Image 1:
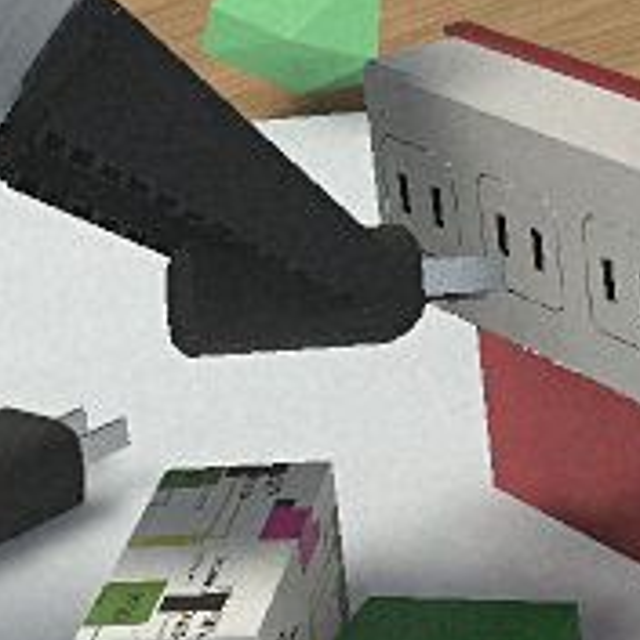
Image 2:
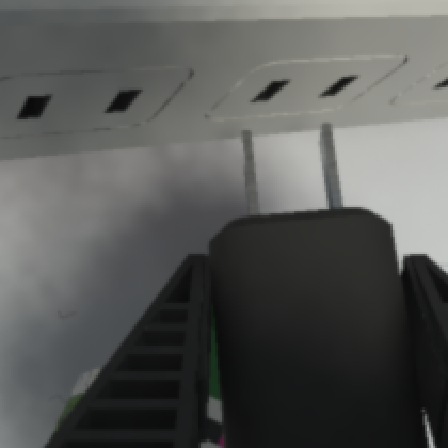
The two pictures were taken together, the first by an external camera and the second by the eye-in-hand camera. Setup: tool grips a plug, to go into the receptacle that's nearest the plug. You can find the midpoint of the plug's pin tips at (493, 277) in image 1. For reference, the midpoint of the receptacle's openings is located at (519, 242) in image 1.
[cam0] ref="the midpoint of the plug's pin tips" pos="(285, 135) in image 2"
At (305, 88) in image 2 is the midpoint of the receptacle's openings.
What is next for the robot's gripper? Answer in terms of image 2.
Tilt the plug's rear end 6° right and 14° away from the camera, pivoting on its tip. Roll it 25° clockwise, as seen from its rear end. Shift the plug 4.9 mm right and 4.0 mm toward the camera. Then guide it straight in.
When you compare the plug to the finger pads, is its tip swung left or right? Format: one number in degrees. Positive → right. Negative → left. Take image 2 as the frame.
-5
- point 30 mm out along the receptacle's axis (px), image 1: (379, 283)
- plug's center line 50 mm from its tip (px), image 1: (231, 294)
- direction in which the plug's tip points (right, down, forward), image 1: [0.94, -0.02, 0.35]
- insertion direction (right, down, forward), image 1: [0.83, -0.20, 0.53]
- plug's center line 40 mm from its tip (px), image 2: (315, 378)
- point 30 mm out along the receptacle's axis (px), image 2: (354, 273)
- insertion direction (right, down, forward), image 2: [-0.24, -0.96, 0.16]
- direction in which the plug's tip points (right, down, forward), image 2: [-0.09, -0.92, 0.38]
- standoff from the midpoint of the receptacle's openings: 5.3 mm
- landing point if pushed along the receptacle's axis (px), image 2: (277, 104)
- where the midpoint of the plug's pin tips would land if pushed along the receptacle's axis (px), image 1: (517, 270)
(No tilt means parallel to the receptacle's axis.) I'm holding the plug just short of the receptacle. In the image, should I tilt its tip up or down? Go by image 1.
Up
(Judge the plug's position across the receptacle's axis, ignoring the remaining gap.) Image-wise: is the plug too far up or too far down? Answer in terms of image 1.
Too far down
